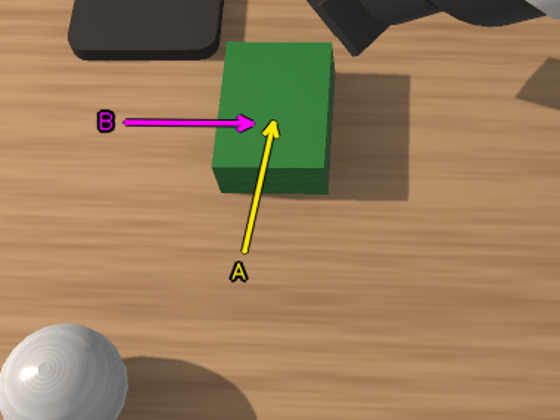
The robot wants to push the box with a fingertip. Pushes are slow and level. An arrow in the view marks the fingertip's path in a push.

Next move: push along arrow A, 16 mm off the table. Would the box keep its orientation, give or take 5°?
Yes
